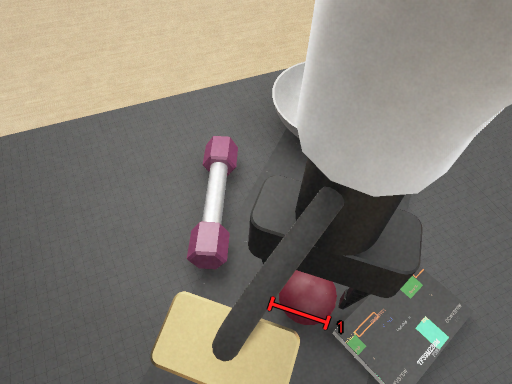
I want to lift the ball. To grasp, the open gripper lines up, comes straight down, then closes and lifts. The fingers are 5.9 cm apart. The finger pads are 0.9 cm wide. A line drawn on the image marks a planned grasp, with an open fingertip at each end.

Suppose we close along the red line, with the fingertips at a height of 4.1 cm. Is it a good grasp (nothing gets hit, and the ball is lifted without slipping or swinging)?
No
